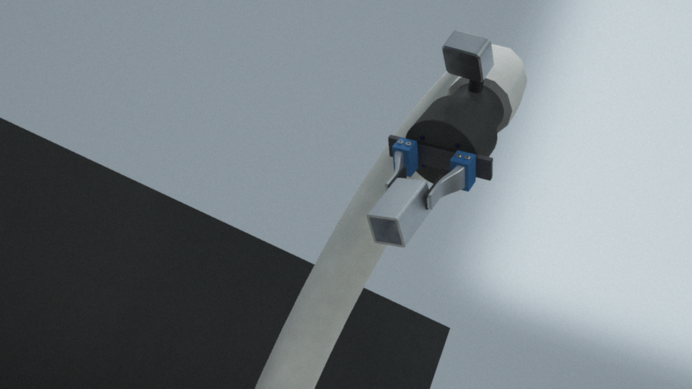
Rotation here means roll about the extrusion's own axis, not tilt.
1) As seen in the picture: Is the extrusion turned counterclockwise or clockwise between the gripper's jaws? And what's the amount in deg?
Counterclockwise, 9.8°
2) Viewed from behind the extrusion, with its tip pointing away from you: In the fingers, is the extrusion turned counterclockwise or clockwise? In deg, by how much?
Clockwise, 9.8°
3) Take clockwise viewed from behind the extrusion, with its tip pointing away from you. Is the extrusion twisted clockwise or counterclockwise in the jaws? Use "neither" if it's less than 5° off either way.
Clockwise
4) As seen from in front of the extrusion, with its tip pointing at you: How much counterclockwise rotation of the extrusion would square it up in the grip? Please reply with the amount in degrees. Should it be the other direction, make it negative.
-9.8
